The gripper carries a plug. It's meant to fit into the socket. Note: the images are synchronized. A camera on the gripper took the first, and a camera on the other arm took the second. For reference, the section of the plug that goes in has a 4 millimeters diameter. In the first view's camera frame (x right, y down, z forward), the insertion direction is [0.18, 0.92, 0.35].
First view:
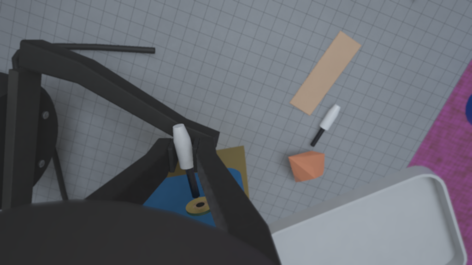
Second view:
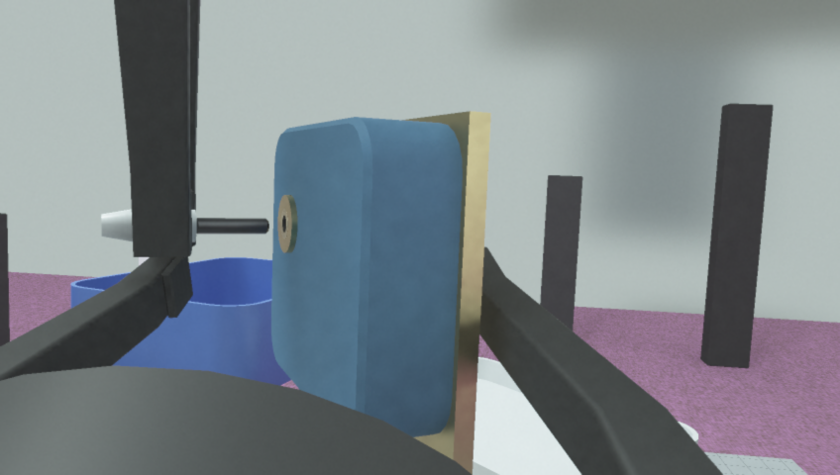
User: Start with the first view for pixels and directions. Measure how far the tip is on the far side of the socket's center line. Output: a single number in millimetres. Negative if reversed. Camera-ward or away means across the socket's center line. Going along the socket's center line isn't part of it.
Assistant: 0.7
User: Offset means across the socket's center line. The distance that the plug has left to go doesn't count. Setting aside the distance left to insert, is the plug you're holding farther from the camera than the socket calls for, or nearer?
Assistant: Farther
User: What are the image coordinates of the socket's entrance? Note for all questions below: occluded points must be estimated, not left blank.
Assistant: [200, 204]
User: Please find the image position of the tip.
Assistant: [196, 197]
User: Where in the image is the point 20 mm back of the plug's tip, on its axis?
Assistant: [187, 161]
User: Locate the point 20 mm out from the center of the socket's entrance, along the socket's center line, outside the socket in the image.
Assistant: [191, 170]
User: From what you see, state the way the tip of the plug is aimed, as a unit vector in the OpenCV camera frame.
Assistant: [0.18, 0.92, 0.35]
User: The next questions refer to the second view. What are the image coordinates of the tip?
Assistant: [268, 226]
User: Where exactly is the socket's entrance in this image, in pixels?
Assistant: [284, 223]
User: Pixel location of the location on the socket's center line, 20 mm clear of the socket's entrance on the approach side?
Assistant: [204, 223]
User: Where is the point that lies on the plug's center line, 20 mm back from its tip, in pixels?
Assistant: [186, 225]
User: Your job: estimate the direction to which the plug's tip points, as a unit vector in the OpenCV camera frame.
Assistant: [0.91, 0.00, 0.41]
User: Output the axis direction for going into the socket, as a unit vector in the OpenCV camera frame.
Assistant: [0.91, 0.00, 0.41]
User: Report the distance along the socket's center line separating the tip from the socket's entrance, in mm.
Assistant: 4.5
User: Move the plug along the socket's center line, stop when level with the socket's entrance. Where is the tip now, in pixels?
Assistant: [285, 226]
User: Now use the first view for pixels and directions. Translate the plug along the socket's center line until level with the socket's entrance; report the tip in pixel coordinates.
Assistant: [198, 204]
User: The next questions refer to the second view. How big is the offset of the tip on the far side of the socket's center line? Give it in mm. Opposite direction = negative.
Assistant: -1.0
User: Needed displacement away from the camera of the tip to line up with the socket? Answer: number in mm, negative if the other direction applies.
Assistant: 1.0
